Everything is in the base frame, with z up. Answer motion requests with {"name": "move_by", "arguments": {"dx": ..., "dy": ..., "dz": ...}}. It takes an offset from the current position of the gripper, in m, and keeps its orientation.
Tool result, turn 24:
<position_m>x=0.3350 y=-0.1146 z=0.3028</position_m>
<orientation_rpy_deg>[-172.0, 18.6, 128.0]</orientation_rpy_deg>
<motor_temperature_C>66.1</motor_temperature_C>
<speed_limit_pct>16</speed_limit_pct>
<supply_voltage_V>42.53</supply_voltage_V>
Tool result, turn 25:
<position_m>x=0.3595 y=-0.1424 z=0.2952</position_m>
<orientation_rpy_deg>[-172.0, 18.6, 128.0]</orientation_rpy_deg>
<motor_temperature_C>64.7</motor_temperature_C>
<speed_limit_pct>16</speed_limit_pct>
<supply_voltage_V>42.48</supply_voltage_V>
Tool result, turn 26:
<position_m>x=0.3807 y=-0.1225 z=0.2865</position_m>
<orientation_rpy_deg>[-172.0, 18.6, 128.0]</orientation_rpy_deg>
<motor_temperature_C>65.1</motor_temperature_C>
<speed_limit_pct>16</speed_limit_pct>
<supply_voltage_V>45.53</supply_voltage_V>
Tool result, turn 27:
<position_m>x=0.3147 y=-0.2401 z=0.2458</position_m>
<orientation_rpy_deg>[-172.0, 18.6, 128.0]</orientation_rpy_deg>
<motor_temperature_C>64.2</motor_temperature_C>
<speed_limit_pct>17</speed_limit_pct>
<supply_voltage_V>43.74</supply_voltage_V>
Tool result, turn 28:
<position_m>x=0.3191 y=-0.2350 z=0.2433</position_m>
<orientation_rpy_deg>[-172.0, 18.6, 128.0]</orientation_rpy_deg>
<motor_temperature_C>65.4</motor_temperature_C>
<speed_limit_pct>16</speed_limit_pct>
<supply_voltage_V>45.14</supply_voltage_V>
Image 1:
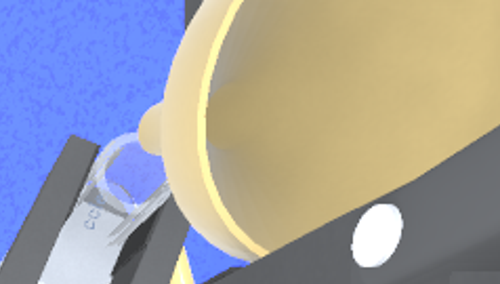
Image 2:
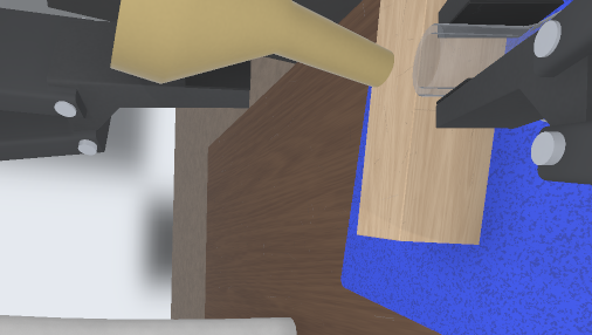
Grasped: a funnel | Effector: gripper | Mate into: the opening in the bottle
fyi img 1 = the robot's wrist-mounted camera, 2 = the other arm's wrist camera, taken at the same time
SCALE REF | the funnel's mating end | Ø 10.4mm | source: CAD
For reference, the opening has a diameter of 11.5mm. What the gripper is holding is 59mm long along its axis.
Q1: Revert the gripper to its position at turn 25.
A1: {"name": "move_by", "arguments": {"dx": 0.0404, "dy": 0.0926, "dz": 0.0519}}

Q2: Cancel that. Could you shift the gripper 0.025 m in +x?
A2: {"name": "move_by", "arguments": {"dx": 0.0250, "dy": 0.0000, "dz": 0.0000}}
